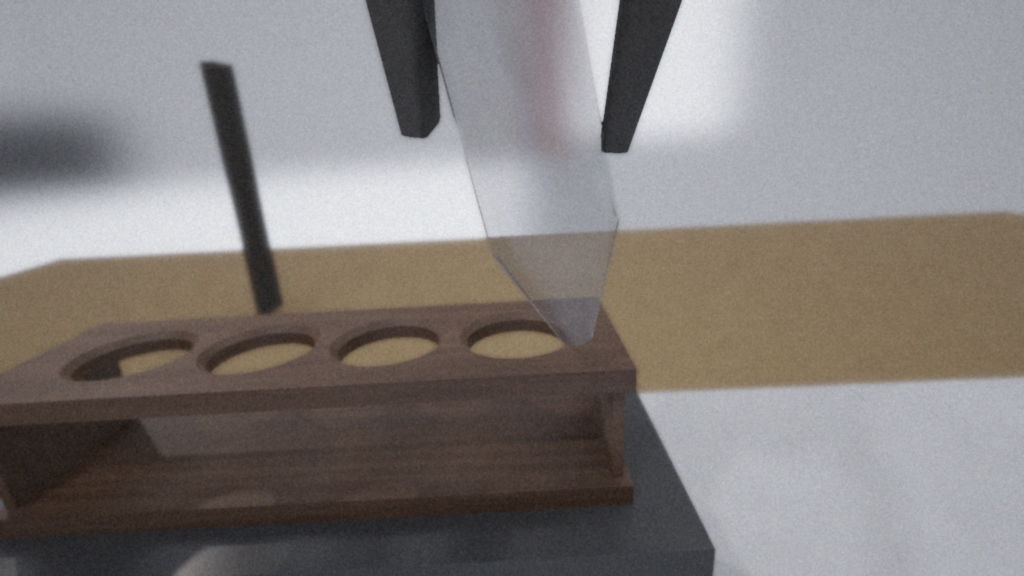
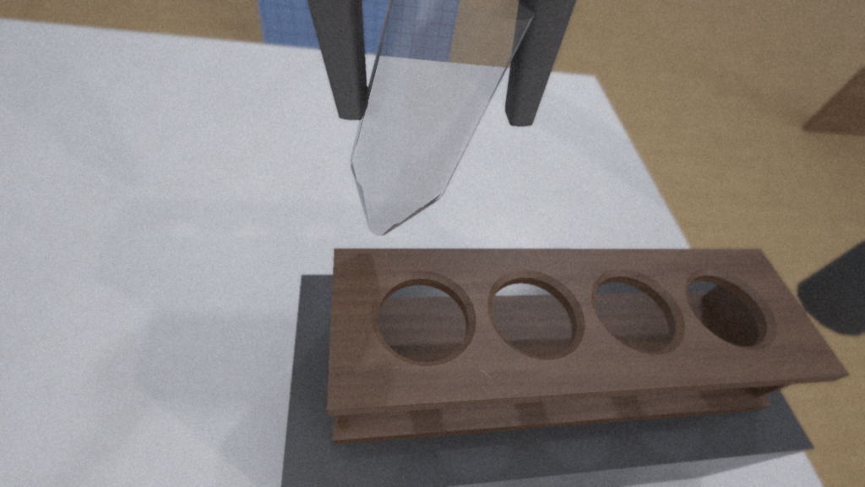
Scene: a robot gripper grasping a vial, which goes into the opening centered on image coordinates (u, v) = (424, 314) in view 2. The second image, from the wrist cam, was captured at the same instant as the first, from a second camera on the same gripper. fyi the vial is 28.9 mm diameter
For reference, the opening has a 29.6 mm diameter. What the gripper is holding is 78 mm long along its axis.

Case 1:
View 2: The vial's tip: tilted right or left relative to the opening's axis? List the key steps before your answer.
Tip at (378, 227)
50 mm back along its center line: (426, 99)
If it were straight, that would be at (387, 95)
The difference has a component of 38.4 px right
At about 4.13 px/mm, that's 38.4 / 4.13 = 9.3 mm
Its back end leans asin(9.3 / 50) = 11° that way, so its tip points left
=> left

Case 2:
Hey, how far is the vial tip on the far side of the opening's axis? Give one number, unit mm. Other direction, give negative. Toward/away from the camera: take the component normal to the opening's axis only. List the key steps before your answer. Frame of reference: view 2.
View 2: tip at (378, 227), opening at (424, 314)
View 1: tip at (577, 338), opening at (516, 332)
Let g be the gap along the axis, d the offset away from view 2's camera, and s the offset to the right in view 2
s ≈ -19.2 mm
In view 2 it looks 23.5 mm out along the axis: 0.48 g + 0.87 d + 0.13 s = 23.5
In view 1 it looks -2.1 mm out along the axis: 0.92 g - 0.39 d + 0.07 s = -2.1
Solving: g = 9.6 mm, d = 24.6 mm
=> 24.6

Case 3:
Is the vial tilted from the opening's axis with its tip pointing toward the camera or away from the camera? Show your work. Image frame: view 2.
If it were straight, the vial would be seen about 39° from end-on
It's seen about 43° from end-on
Its back end leans 43 - 39 = 4° away from the camera, so its tip points toward the camera
=> toward
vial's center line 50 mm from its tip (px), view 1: (527, 122)
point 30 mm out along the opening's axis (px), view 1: (511, 232)
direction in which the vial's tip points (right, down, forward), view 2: [-0.33, 0.61, 0.72]
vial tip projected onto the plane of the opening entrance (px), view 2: (377, 245)
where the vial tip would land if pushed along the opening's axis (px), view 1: (577, 374)
